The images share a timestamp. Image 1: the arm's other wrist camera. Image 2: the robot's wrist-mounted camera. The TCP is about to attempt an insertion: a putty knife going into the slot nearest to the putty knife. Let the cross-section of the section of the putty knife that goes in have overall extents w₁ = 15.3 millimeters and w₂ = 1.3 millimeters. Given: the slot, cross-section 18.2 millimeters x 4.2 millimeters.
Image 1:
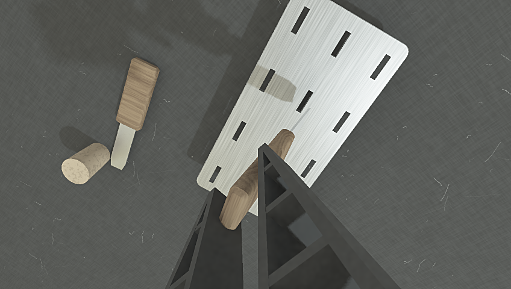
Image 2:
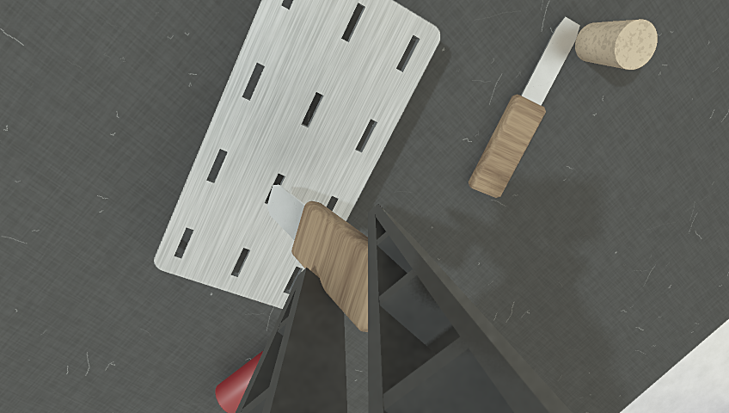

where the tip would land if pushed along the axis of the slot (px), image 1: (307, 106)
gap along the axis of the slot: 18.8 mm
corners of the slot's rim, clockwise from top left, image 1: (308, 89), (313, 92), (300, 113), (295, 110)
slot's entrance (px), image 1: (304, 101)

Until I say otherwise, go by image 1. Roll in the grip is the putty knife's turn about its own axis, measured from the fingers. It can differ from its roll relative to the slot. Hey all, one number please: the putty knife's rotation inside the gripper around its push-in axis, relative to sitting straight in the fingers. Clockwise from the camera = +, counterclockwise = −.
-23°
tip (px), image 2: (270, 195)
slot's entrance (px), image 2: (274, 189)

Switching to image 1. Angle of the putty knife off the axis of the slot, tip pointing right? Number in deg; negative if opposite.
16

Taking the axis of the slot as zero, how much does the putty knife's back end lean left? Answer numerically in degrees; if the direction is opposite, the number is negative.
16
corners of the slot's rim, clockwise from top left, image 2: (278, 173), (285, 176), (271, 205), (264, 203)
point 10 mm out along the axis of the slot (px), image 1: (304, 105)
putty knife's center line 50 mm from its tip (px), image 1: (282, 145)
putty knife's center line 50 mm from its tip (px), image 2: (306, 228)

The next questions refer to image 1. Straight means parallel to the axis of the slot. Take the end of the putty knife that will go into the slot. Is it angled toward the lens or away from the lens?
Toward the lens

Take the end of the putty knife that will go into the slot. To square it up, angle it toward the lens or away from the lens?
Away from the lens
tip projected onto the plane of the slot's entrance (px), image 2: (270, 183)
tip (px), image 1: (307, 114)

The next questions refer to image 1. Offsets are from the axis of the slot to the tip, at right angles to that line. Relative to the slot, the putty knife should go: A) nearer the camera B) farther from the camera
A

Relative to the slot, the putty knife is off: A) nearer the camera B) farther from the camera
B
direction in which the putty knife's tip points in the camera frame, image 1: [0.40, -0.43, 0.81]

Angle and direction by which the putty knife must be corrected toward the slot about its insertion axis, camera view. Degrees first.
7° clockwise

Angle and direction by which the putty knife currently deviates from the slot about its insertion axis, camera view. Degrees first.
7° counterclockwise

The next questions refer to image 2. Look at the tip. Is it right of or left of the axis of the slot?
left

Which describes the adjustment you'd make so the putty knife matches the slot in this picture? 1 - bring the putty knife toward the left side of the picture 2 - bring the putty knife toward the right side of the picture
2

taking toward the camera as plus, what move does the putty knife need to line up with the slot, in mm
-3.4 mm
